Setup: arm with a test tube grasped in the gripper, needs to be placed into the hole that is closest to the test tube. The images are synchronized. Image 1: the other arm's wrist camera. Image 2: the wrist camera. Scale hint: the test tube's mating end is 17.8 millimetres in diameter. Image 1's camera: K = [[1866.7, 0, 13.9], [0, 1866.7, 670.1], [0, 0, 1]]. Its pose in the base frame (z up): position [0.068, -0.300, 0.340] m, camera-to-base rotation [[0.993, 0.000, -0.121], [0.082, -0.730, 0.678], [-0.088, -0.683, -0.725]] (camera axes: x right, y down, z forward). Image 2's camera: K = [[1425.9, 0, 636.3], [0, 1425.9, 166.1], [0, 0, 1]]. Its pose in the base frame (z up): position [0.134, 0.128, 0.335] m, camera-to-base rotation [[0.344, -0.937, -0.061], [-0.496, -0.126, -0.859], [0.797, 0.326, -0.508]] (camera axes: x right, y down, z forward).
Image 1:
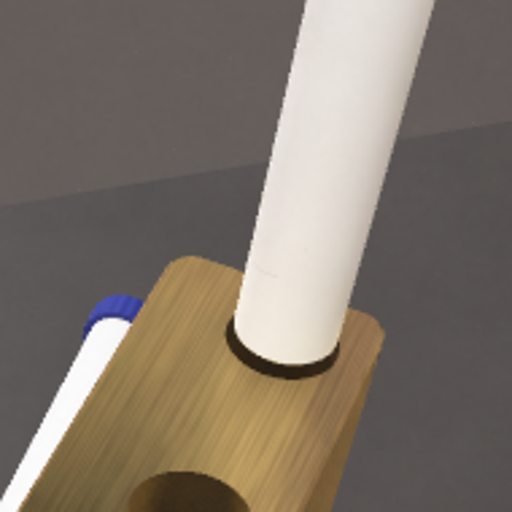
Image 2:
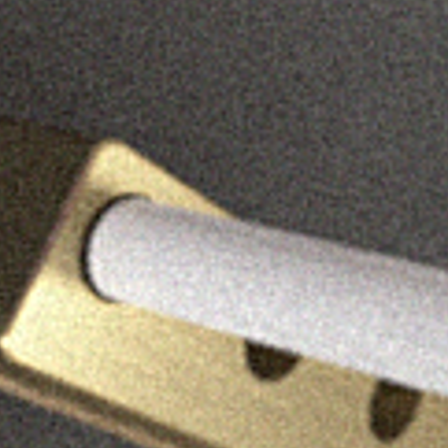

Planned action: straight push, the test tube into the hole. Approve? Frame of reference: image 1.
Yes. It's lined up and straight, so push it straight in.
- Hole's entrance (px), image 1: (282, 340)
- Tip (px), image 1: (285, 333)
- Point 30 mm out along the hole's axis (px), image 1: (319, 194)
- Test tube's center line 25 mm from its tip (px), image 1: (315, 213)
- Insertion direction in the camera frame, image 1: [-0.09, 0.63, 0.77]
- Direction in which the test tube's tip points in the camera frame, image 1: [-0.08, 0.62, 0.78]
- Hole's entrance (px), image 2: (125, 248)
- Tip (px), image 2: (127, 247)
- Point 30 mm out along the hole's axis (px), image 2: (256, 282)
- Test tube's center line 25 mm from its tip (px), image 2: (237, 276)
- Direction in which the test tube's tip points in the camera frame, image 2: [-0.88, -0.16, 0.45]
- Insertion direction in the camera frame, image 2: [-0.87, -0.16, 0.46]
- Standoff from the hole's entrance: 1.1 mm
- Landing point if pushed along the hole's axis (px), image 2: (122, 246)
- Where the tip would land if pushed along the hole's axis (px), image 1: (283, 338)
